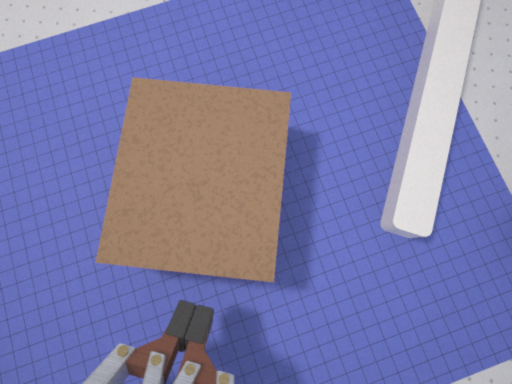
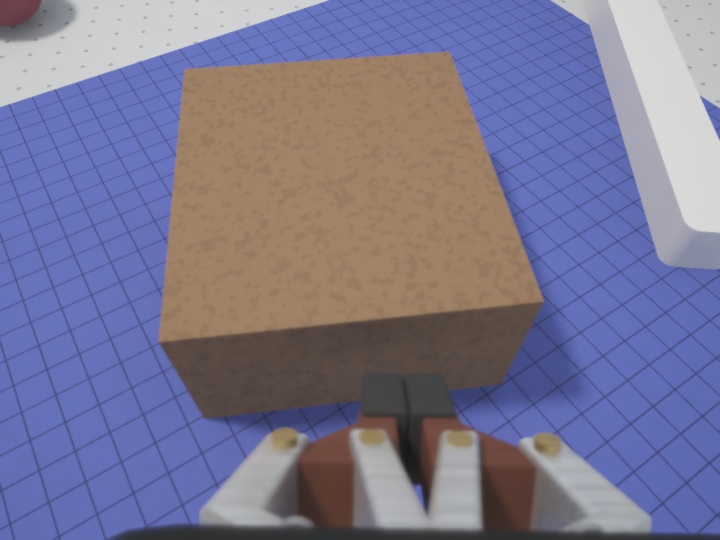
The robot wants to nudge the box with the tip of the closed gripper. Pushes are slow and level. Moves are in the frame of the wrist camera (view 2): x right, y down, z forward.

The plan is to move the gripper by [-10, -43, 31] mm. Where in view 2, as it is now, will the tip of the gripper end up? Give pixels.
[356, 227]

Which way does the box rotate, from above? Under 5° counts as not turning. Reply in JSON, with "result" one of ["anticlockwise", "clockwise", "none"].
{"result": "none"}
